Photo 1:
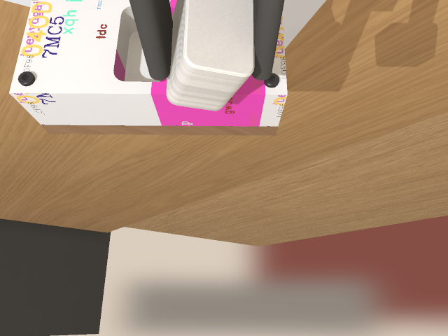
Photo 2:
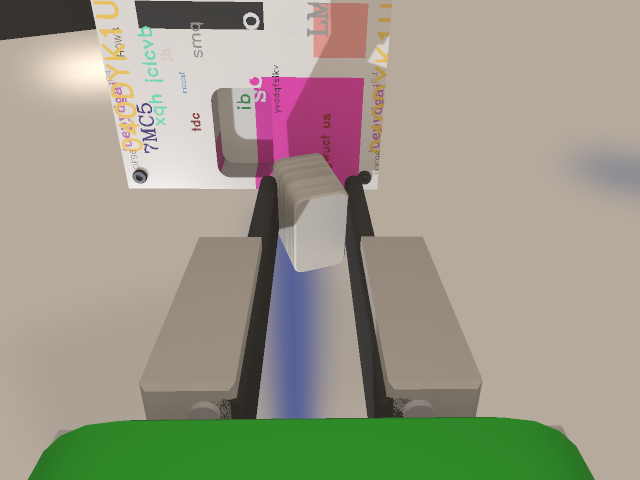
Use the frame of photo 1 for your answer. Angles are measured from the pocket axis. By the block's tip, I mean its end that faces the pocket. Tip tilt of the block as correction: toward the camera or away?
As correction, the tip should be tilted 12° toward the camera.

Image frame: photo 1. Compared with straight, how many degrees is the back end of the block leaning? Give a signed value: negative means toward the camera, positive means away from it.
-12°

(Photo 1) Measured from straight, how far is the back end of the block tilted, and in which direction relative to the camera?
12°, toward the camera

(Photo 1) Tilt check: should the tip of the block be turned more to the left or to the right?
right

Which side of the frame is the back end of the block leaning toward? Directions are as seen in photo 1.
Right

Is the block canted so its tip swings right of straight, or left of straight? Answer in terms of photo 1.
Left

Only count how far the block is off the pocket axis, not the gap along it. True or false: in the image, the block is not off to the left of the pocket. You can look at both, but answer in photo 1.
True

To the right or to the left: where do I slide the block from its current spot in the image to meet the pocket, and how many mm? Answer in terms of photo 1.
To the left, 16 mm

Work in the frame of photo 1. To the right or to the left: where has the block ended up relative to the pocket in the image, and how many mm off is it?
To the right, 16 mm

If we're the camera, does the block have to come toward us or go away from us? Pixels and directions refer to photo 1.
away from us

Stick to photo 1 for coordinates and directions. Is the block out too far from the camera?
No
